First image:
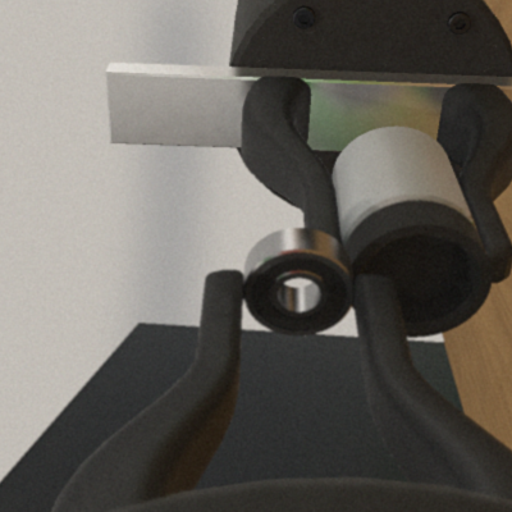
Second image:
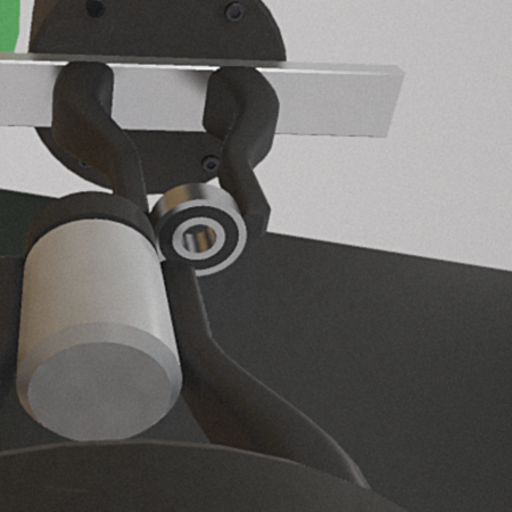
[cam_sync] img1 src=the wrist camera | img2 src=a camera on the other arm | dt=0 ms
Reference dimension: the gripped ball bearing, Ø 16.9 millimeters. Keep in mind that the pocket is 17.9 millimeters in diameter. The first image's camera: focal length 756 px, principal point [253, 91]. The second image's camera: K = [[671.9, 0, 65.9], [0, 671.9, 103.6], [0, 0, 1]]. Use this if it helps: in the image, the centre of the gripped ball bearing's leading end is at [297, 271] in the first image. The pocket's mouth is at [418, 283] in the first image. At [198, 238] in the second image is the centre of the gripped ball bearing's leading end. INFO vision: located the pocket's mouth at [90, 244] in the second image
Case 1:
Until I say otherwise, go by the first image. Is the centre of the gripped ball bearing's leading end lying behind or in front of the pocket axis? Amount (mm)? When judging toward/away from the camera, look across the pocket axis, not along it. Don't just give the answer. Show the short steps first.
The first image: leading end at [297, 271], pocket at [418, 283]
The second image: leading end at [198, 238], pocket at [90, 244]
Let g be the gap along the axis, d the offset away from the first image's camera, and s the offset to the right in the first image
s ≈ -18.5 mm
In the first image it looks -5.7 mm out along the axis: 0.67 g + 0.74 d + 0.08 s = -5.7
In the second image it looks -0.1 mm out along the axis: 0.62 g - 0.74 d + 0.24 s = -0.1
Solving: g = 0.1 mm, d = -5.8 mm
Answer: 5.8 mm in front

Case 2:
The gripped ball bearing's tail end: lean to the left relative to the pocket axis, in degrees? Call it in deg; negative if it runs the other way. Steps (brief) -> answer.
Leading end at [297, 271]
10 mm back along its center line: [300, 316]
If it were straight, that would be at [300, 316]
The difference has a component of 0.0 px to the left
At about 6.87 px/mm, that's 0.0 / 6.87 = 0.0 mm
Its tail end leans asin(0.0 / 10) = 0° that way
Answer: 0

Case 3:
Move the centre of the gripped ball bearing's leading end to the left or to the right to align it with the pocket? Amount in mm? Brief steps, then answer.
Leading end at [297, 271], pocket at [418, 283]
Gap along the axis ≈ 0.1 mm
Pushed straight in, it lands at [297, 270]
Its miss has a component of 117.8 px to the left
Scale that way ≈ 6.37 px/mm
Offset = 117.8 / 6.37 = 18.5 mm
Answer: 18.5 mm right

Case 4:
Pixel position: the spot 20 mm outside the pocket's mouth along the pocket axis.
[445, 383]

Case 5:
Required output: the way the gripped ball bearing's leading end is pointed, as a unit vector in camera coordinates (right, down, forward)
[0.02, -0.45, 0.89]

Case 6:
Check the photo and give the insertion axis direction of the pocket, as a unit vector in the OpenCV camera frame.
[0.02, -0.45, 0.89]

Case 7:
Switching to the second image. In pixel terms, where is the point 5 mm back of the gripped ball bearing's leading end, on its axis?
[193, 221]

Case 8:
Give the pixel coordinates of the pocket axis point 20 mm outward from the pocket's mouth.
[86, 182]

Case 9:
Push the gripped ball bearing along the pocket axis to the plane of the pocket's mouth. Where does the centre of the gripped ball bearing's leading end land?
[198, 239]
